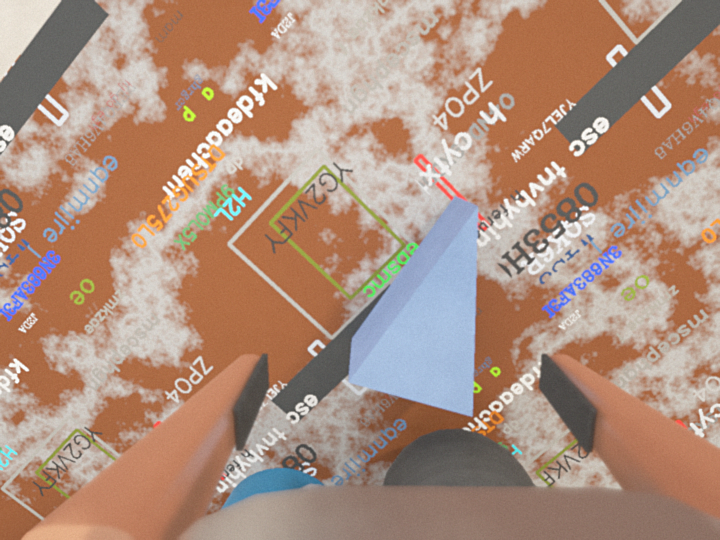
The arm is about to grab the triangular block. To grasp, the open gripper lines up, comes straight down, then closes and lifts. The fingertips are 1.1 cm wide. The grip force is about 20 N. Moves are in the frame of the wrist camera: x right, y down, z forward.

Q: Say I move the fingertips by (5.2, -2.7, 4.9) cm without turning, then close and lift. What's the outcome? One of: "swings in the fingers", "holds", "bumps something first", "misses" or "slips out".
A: bumps something first

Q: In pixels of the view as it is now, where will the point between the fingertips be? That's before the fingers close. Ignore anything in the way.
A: (523, 275)

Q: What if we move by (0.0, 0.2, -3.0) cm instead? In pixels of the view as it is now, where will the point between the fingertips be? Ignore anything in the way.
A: (415, 407)

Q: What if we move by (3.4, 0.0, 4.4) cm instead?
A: (480, 346)

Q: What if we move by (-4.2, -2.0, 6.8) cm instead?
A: (292, 292)

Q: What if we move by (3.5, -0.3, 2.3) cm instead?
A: (500, 346)
